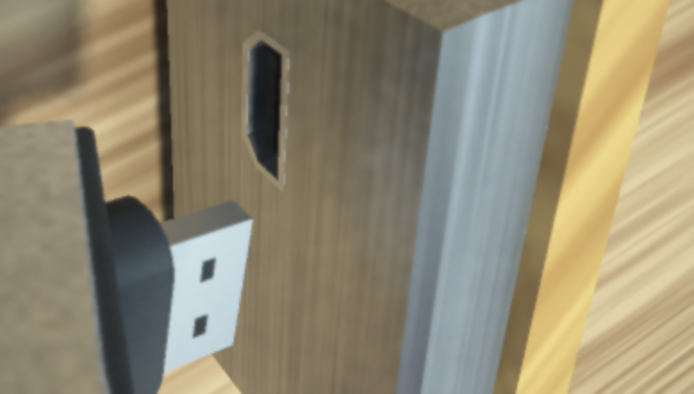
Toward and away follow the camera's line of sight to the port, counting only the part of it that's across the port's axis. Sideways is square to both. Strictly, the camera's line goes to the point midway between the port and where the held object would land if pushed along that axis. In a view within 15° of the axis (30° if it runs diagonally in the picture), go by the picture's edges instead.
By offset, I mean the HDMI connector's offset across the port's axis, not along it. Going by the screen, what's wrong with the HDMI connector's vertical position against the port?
It's low

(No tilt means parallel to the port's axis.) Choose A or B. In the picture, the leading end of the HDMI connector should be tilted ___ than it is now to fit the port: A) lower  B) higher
B

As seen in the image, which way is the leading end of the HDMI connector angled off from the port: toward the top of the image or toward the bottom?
bottom

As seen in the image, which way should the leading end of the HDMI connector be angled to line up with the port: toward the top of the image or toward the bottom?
top

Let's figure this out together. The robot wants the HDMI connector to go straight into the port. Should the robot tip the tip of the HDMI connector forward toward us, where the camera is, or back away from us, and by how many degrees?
Forward toward us, 7 degrees.

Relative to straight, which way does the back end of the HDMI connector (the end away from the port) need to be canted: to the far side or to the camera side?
Far side
